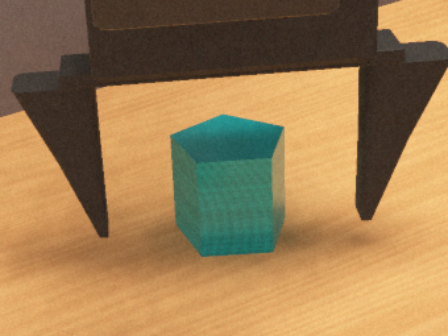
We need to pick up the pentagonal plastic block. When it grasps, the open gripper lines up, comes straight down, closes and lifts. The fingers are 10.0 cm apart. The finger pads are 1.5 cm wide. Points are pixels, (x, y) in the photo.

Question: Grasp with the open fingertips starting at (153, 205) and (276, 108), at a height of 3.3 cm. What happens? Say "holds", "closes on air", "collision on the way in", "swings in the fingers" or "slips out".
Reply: holds
